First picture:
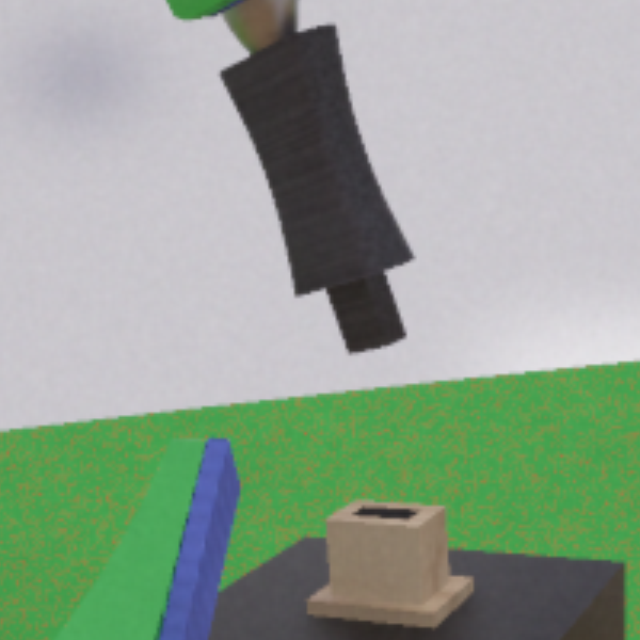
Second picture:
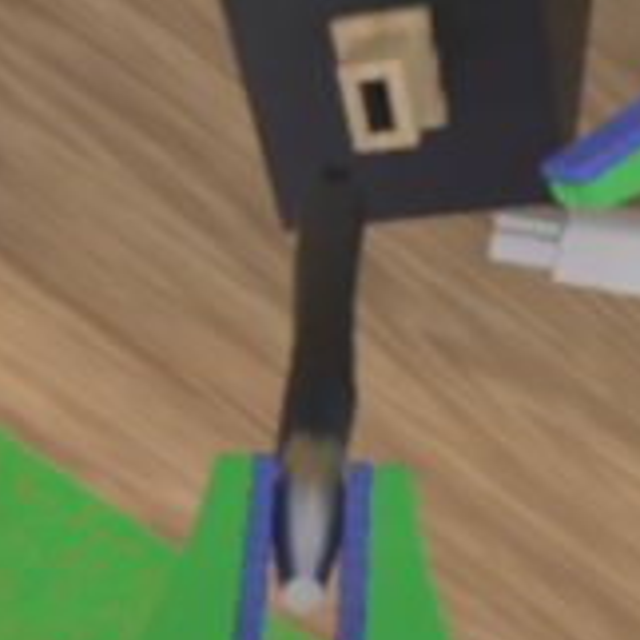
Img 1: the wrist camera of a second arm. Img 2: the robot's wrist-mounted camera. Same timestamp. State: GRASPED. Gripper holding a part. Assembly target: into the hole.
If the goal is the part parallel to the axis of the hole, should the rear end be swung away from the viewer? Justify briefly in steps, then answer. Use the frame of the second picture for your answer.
Tip at (333, 187)
50 mm back along its center line: (302, 593)
If it were straight, that would be at (216, 491)
The difference has a component of 82.5 px away from the viewer
At about 8.42 px/mm, that's 82.5 / 8.42 = 9.8 mm
Its rear end leans asin(9.8 / 50) = 11° that way, so its tip points toward the viewer
=> no
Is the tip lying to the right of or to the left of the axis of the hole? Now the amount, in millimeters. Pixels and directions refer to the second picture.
left, 1.4 mm
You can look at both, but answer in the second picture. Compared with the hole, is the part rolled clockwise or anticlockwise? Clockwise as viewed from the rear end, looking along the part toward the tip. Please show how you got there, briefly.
Across its tip, its midline runs from (319, 185) to (347, 189)
Matched to the hole, that would run from (319, 189) to (347, 185)
So it's rolled about 21° clockwise
=> clockwise
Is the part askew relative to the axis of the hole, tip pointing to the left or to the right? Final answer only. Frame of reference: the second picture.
left
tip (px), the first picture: (377, 346)
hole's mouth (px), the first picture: (385, 512)
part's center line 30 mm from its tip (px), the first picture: (284, 74)
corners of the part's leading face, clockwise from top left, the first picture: (348, 355), (368, 346), (407, 337), (387, 346)
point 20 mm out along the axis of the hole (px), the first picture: (374, 325)
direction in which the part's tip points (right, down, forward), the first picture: [0.31, 0.93, 0.21]
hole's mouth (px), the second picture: (377, 106)
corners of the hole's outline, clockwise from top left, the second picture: (357, 81), (386, 77), (397, 131), (368, 135)
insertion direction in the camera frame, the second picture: [0.22, -0.63, 0.75]
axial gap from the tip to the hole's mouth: 17.5 mm
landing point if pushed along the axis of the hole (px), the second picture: (361, 115)
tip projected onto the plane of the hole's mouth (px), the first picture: (387, 506)
